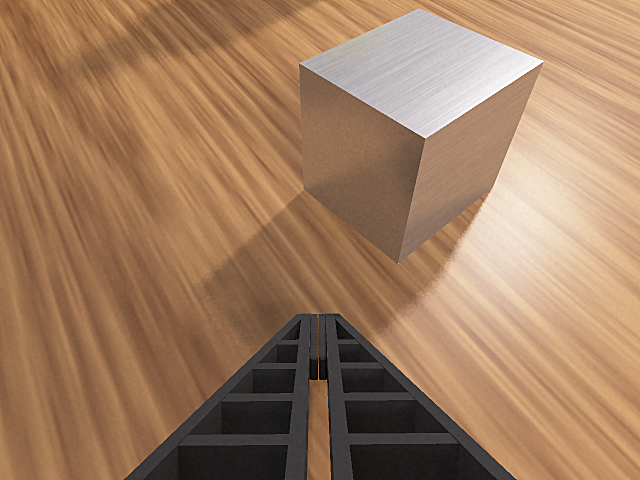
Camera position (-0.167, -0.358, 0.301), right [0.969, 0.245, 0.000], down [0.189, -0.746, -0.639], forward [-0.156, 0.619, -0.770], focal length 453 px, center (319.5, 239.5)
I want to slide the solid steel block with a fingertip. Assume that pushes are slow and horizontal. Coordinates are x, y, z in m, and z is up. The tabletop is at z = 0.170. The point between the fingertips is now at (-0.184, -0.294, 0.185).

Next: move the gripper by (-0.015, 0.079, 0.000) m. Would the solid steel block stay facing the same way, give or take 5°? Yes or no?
No

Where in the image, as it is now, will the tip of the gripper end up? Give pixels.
(329, 145)

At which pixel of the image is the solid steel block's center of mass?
(408, 133)
